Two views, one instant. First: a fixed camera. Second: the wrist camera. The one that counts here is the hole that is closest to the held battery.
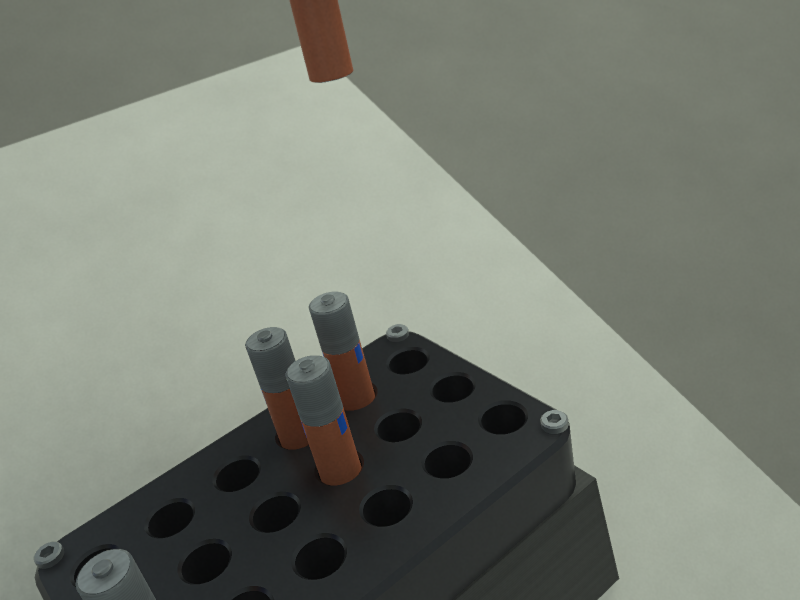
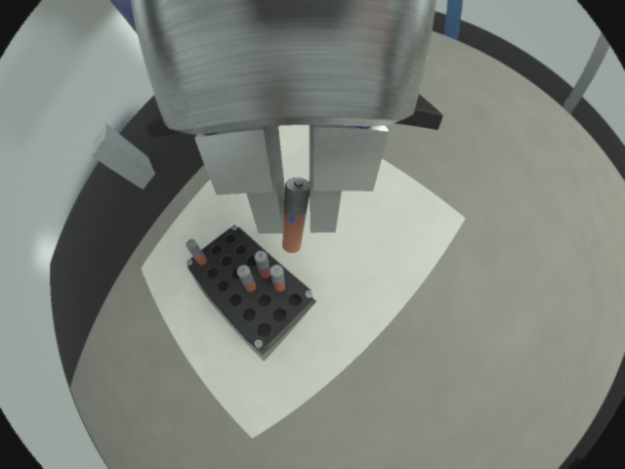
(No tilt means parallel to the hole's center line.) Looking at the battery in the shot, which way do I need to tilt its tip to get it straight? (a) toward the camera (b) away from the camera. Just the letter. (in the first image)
b
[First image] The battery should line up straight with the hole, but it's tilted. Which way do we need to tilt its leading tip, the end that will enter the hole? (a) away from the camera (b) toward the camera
a
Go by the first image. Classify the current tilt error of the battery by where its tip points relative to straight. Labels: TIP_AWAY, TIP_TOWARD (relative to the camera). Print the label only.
TIP_TOWARD
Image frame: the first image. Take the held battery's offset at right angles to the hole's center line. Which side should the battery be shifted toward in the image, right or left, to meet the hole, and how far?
Right, 1.9 mm
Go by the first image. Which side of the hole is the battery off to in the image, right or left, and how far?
Left, 1.9 mm
